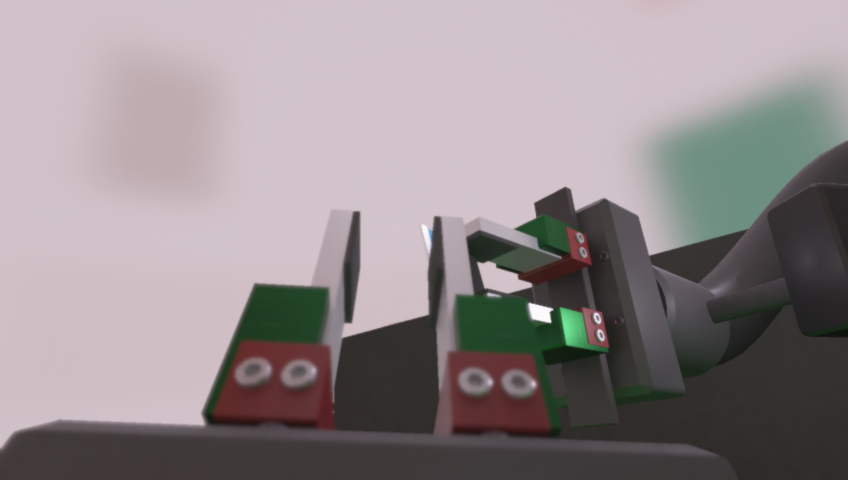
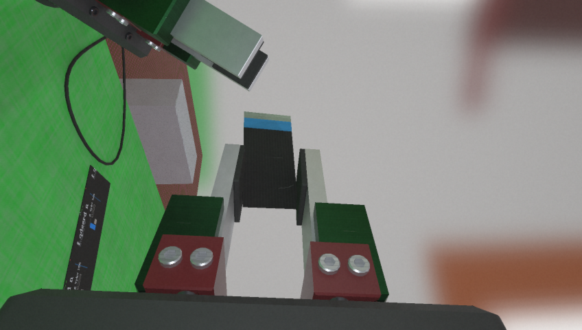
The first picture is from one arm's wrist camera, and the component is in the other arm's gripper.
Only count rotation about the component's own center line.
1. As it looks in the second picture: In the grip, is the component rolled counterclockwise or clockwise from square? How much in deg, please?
8° clockwise
